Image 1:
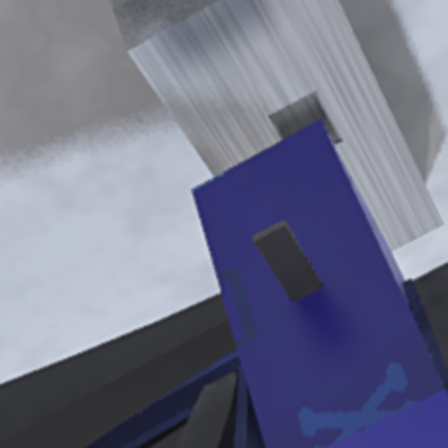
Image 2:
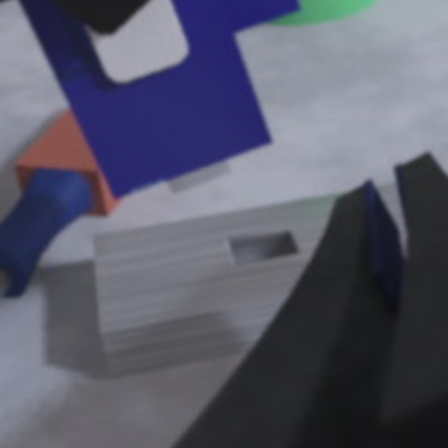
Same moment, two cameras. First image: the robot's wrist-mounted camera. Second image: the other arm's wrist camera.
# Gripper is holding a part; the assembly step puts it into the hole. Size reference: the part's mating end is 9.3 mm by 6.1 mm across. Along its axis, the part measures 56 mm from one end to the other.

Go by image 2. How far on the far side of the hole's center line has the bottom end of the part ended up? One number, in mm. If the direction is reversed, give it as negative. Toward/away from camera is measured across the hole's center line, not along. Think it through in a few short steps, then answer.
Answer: Image 2: tip at (200, 174), hole at (263, 245)
Image 1: tip at (285, 197), hole at (305, 129)
Let g be the gap along the axis, d the offset away from image 2's camera, and s the offset to the right in image 2
s ≈ -8.2 mm
In image 2 it looks 11.6 mm out along the axis: 0.83 g + 0.56 d + 0.02 s = 11.6
In image 1 it looks -6.0 mm across the axis (right is positive): 1.0 d - 0.02 s = -6.0
Solving: g = 18.3 mm, d = -6.2 mm
Answer: -6.2
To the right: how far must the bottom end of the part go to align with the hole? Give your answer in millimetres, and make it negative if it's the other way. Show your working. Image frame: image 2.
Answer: Tip at (200, 174), hole at (263, 245)
Gap along the axis ≈ 18.4 mm
Pushed straight in, it lands at (215, 273)
Its miss has a component of 51.1 px to the left
Scale that way ≈ 6.26 px/mm
Offset = 51.1 / 6.26 = 8.2 mm
Answer: +8.2
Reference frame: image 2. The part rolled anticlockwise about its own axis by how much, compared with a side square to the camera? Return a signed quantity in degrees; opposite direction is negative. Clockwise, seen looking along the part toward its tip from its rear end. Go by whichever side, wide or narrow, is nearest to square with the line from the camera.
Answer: -4
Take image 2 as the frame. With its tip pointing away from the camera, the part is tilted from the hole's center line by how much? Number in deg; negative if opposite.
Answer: +1
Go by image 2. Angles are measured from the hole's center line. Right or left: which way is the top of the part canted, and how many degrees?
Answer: Left, 12 degrees
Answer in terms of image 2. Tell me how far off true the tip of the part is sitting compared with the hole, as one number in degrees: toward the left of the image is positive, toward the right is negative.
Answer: -12°
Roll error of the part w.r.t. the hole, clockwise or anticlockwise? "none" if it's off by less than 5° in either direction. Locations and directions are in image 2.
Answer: none
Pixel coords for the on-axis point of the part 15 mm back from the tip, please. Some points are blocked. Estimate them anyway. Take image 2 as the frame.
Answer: (164, 87)
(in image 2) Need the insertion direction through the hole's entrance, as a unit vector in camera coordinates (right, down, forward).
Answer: [0.05, 0.83, 0.55]
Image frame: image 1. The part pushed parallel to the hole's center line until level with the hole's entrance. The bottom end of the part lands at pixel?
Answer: (248, 108)
